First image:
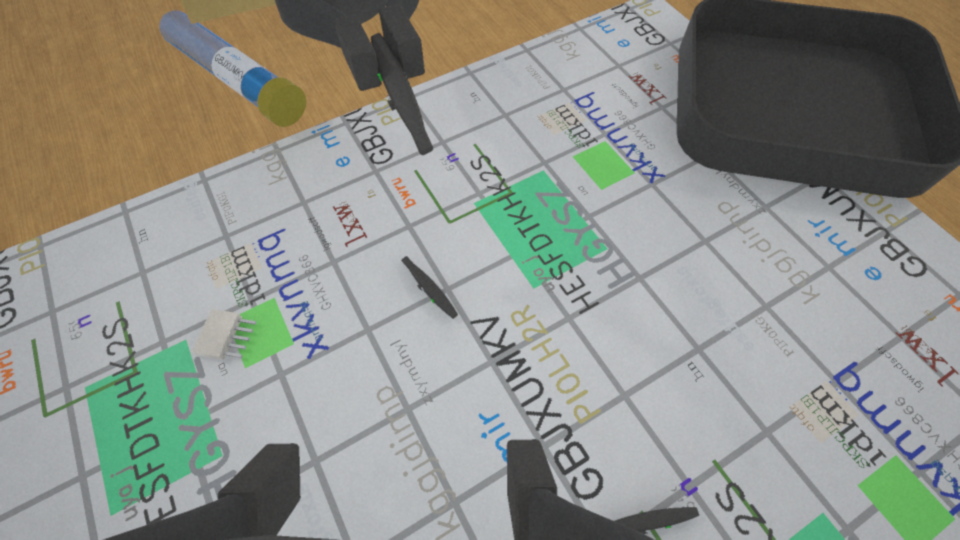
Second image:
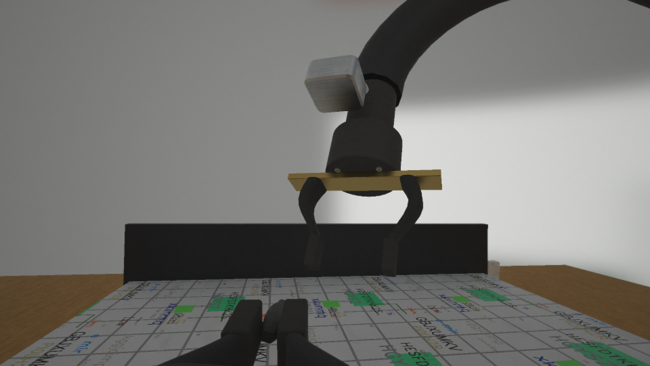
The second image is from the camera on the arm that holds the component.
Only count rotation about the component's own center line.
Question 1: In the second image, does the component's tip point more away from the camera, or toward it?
Away
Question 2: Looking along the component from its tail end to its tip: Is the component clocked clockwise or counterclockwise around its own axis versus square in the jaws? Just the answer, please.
Clockwise
